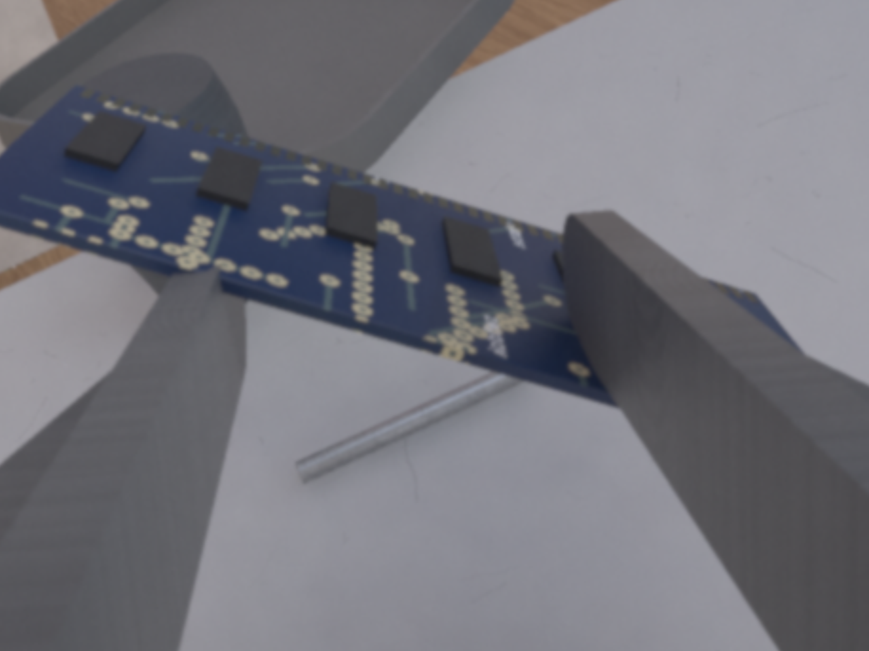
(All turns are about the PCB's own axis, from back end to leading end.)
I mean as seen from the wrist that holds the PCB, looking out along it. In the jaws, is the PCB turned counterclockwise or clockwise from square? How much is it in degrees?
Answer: clockwise, 22°
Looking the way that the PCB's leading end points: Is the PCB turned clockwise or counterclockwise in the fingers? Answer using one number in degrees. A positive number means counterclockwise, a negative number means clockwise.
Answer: -22
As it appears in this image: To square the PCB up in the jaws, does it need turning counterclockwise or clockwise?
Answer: counterclockwise
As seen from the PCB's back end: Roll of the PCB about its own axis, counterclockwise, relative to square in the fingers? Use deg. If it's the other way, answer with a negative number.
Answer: -22
